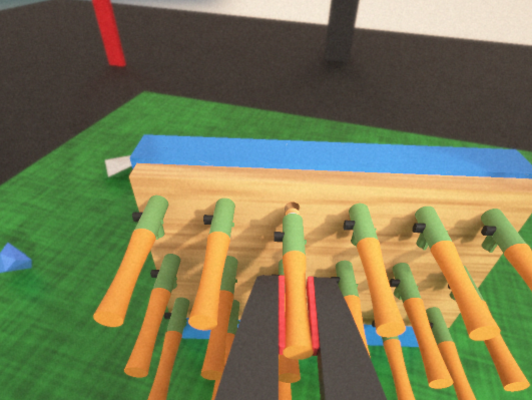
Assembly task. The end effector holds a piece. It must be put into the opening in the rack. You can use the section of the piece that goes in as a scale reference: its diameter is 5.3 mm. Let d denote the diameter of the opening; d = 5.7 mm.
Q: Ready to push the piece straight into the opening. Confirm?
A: Yes. It's lined up and straight, so guide it straight in.

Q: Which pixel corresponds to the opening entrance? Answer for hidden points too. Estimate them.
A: (292, 207)

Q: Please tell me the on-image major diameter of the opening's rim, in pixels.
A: 14

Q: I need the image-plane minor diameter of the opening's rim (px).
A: 11

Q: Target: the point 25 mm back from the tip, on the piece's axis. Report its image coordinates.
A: (294, 261)

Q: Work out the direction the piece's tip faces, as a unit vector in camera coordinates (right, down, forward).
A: [0.02, -0.64, 0.77]

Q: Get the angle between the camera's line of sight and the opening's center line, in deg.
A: 41

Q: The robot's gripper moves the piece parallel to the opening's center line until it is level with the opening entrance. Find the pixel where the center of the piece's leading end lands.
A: (292, 207)

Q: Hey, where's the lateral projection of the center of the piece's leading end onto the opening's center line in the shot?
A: (292, 212)
